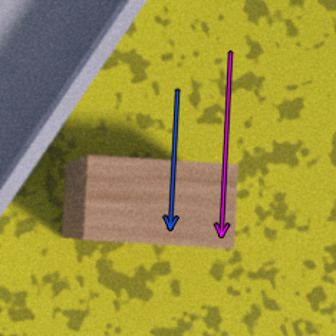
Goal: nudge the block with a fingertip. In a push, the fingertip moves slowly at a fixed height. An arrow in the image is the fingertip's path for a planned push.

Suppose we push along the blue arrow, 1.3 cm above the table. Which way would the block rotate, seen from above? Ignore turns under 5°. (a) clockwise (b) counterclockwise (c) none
a
